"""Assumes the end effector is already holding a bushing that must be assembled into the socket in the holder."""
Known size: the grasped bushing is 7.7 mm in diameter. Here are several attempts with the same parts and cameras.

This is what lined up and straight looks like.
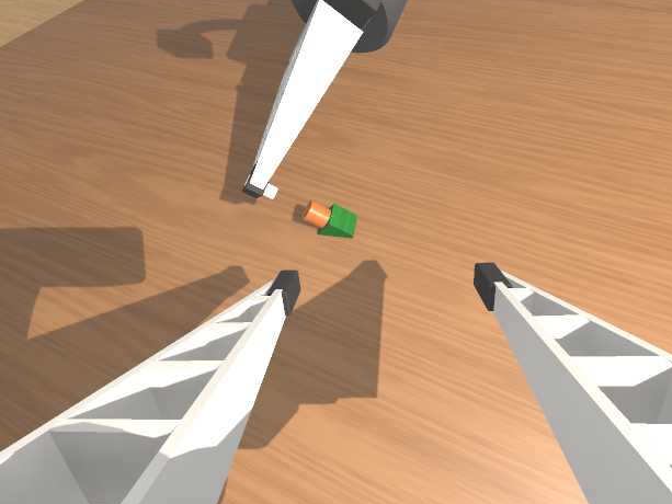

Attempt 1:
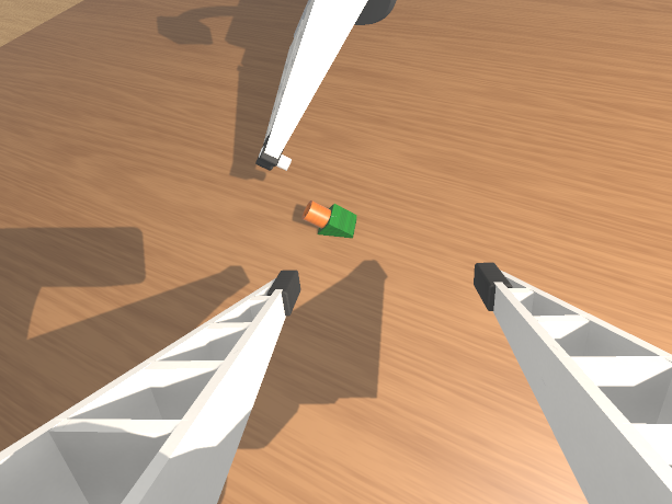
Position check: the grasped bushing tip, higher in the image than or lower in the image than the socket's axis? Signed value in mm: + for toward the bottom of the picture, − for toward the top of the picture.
-19

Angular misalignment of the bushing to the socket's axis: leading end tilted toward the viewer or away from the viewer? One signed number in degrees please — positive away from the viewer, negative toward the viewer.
-12

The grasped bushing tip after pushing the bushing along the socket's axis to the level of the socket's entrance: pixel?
(319, 181)

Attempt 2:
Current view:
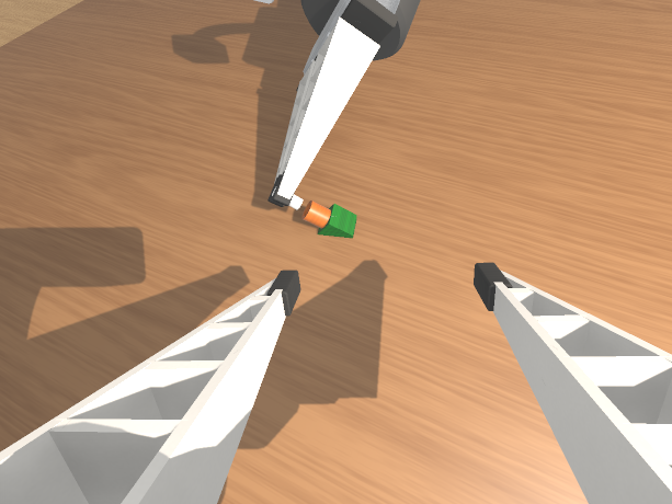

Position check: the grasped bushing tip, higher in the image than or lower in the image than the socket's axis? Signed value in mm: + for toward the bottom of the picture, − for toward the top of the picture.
-1

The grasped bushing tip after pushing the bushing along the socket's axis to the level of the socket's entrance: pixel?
(306, 207)

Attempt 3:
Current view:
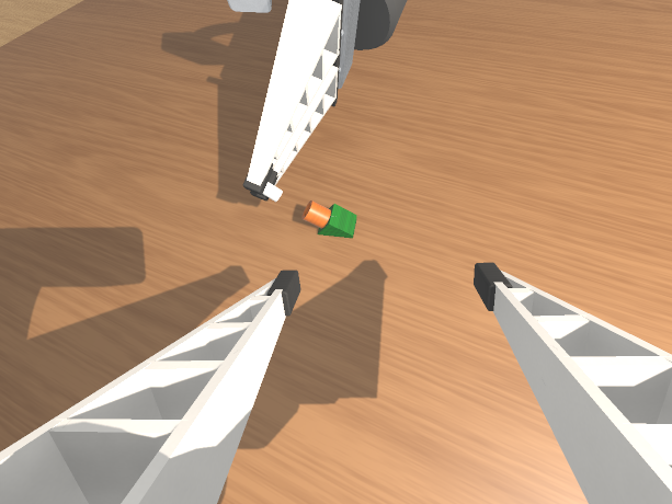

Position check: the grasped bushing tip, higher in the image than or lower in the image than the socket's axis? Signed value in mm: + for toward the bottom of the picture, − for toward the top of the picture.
0

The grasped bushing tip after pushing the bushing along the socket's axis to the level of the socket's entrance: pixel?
(307, 210)
